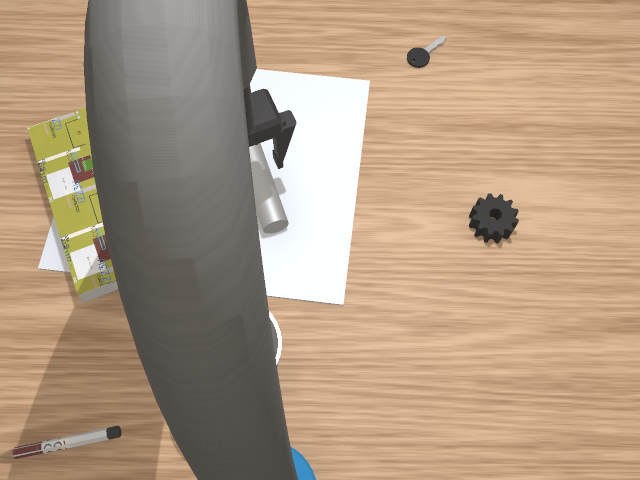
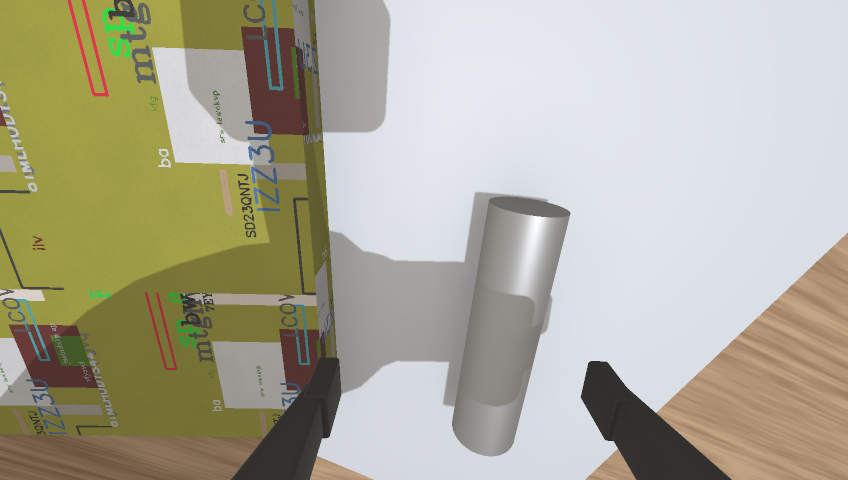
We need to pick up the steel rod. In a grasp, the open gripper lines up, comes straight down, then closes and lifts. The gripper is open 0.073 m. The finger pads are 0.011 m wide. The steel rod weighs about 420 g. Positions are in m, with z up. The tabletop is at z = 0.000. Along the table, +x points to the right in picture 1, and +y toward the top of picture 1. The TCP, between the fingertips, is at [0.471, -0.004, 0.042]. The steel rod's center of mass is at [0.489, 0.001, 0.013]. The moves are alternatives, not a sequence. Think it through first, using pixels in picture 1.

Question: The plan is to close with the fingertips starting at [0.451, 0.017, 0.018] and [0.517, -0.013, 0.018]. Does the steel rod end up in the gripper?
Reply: Open fingertips: [223, 169] and [288, 195]
Their height above the table: 0.018 m
Way in: clear.
The fingers overlap it by 0.009 m from their tips.
They meet a corner or a slope.
That's too steep for friction to hold.
Answer: No.

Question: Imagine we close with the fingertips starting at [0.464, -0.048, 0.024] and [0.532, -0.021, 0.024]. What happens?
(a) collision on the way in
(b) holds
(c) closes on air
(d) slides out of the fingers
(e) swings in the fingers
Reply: Open fingertips: [232, 224] and [302, 200]
Their height above the table: 0.024 m
Way in: clear.
The fingers overlap it by 0.002 m from their tips.
They meet a corner or a slope.
That's too steep for friction to hold.
Answer: d

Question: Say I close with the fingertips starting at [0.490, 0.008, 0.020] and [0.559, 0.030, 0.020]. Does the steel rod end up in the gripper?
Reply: Open fingertips: [261, 176] and [330, 157]
Their height above the table: 0.020 m
Way in: a finger hits the steel rod at [258, 174].
Answer: No
